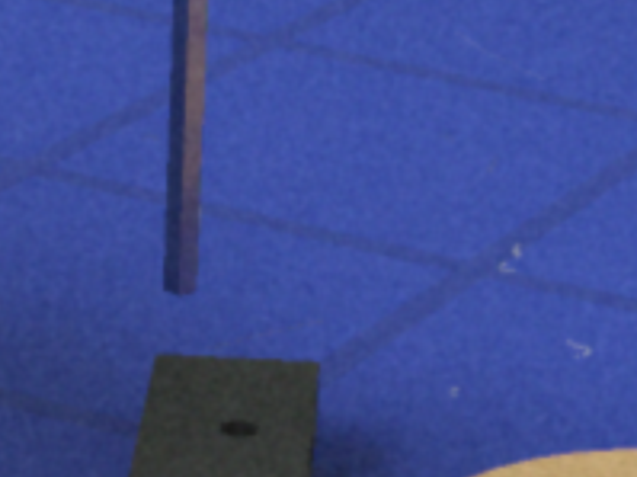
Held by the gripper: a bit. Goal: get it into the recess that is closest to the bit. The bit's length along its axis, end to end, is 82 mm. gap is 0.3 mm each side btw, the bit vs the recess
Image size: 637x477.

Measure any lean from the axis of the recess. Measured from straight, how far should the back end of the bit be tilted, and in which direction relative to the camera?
4°, away from the camera
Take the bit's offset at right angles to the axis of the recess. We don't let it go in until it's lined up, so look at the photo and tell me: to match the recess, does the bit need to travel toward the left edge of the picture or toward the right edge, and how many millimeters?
Toward the right edge, 6 mm
